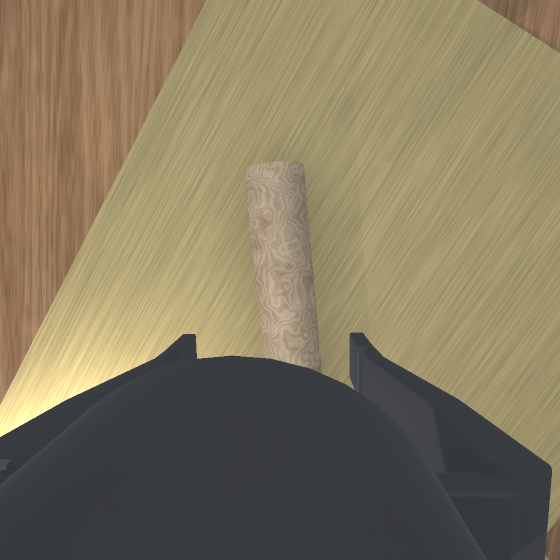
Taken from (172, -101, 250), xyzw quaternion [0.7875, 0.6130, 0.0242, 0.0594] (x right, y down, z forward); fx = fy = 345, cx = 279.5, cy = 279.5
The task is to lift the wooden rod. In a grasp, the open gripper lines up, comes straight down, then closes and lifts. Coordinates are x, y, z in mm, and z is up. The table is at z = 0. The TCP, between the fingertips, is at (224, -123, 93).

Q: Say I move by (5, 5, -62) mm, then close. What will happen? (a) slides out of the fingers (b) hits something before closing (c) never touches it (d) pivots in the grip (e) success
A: a

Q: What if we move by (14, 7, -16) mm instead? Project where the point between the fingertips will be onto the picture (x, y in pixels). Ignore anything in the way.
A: (293, 368)

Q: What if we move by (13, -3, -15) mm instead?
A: (274, 371)

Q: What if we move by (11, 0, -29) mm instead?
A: (280, 356)

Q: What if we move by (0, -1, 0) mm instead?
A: (270, 356)

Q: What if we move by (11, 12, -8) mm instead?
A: (303, 366)

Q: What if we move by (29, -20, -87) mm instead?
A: (262, 358)

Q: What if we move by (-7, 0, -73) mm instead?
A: (275, 309)

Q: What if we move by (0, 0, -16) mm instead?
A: (274, 345)
